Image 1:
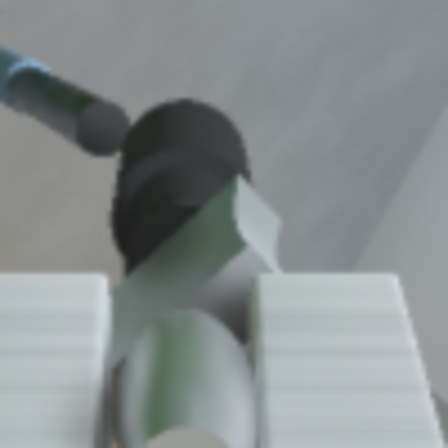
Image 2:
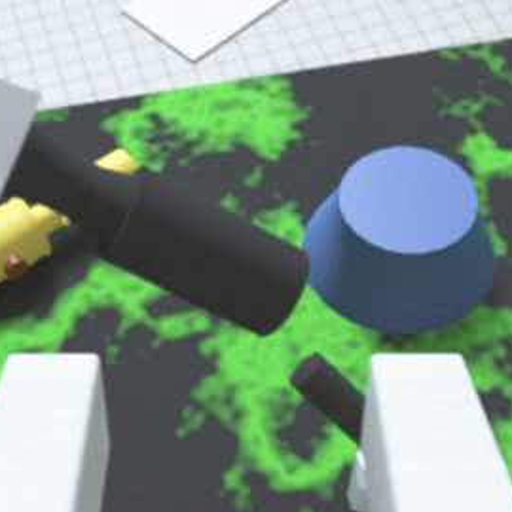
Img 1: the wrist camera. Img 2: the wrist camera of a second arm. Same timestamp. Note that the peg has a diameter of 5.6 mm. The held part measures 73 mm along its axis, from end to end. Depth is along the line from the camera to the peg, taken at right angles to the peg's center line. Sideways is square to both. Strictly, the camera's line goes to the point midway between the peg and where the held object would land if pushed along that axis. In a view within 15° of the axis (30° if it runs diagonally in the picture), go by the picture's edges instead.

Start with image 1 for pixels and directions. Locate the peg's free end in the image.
(103, 129)
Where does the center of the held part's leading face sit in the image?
(183, 160)
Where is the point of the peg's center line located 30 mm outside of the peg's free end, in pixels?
(181, 173)
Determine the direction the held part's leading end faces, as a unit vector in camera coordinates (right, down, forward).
[0.00, -0.31, 0.95]
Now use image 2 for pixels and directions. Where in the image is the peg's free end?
(305, 369)
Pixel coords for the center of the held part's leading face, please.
(283, 294)
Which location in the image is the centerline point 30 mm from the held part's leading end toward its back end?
(57, 179)
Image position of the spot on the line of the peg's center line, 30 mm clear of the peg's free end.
(131, 210)
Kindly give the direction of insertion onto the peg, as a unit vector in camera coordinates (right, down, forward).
[0.70, 0.62, 0.35]
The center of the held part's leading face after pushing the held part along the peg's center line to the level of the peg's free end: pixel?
(338, 346)
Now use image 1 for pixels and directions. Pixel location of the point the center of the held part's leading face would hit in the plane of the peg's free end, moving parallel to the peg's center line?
(157, 147)
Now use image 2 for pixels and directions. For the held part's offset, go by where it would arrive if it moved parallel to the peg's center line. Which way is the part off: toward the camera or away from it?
Toward the camera, 3 mm.
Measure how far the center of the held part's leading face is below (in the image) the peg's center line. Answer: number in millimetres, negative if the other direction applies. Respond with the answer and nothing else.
-5
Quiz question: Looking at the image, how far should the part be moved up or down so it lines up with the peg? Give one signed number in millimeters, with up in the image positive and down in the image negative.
-5 mm
